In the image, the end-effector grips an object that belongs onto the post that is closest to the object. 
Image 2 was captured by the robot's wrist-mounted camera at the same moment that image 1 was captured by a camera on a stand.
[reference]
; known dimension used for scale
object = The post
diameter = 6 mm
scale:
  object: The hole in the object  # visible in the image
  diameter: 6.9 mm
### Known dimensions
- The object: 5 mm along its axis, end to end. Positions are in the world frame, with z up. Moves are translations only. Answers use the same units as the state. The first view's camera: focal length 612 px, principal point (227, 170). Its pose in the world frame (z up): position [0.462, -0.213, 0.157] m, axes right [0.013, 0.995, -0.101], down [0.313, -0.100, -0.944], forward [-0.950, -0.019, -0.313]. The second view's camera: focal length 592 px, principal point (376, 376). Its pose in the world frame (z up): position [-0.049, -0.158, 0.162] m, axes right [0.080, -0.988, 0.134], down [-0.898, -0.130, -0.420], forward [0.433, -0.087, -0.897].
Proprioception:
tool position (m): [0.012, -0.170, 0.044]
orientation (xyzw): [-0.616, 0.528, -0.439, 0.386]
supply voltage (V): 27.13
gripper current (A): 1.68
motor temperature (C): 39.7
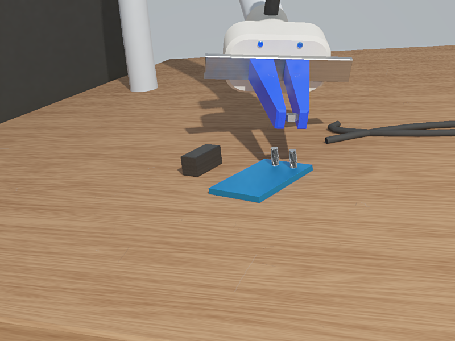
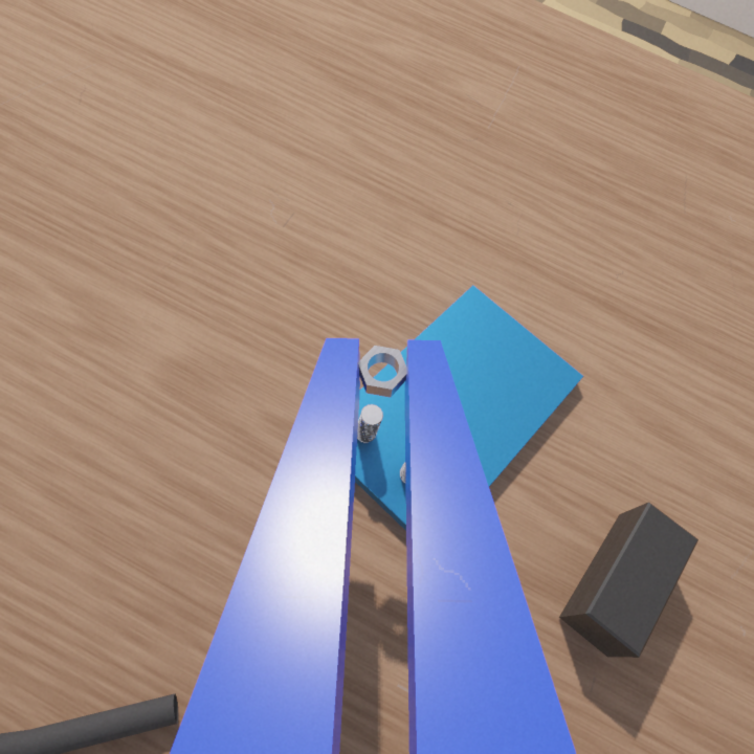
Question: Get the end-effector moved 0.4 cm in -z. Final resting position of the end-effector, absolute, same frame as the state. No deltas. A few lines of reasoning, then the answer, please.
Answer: Now at [0.012, -0.170, 0.044]
Move by [0.000, 0.000, -0.004]
x: 0.012 + 0.000 = 0.012
y: -0.170 + 0.000 = -0.170
z: 0.044 - 0.004 = 0.040
=> [0.012, -0.170, 0.040]
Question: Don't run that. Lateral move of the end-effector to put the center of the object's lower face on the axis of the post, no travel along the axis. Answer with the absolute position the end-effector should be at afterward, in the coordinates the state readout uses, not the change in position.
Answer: [0.012, -0.171, 0.044]
